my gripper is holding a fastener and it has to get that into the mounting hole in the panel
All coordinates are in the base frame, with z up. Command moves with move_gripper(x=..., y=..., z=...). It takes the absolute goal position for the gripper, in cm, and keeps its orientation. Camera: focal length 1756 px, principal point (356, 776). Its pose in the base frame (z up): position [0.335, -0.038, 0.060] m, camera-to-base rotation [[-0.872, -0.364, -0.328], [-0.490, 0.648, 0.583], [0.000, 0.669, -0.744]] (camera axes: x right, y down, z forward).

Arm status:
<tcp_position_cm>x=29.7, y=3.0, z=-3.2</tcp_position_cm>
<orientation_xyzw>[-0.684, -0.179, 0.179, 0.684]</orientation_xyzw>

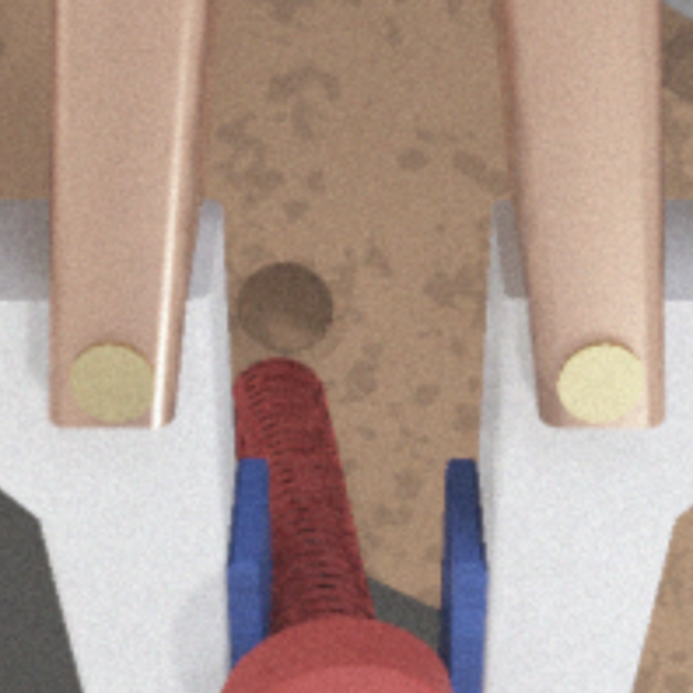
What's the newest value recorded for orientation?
[-0.684, -0.179, 0.179, 0.684]
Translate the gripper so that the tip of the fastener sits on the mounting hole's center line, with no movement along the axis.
move_gripper(x=29.3, y=3.8, z=-3.2)
